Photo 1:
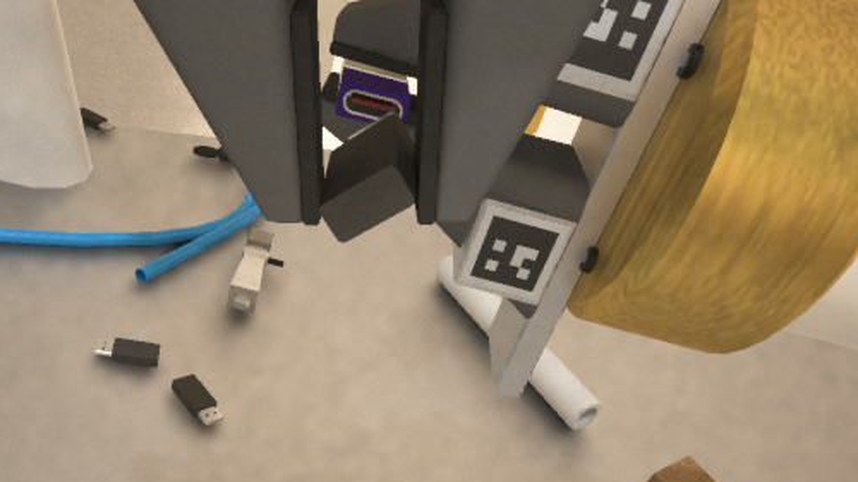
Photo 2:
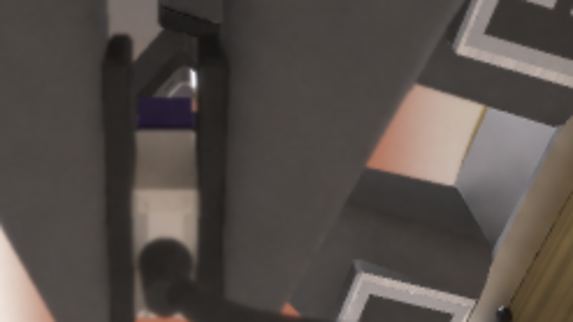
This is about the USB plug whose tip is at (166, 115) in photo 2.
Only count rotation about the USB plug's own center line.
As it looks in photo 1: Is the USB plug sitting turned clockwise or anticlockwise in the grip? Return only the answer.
Anticlockwise

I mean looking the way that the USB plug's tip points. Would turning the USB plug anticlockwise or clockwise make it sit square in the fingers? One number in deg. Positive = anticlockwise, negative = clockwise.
-31
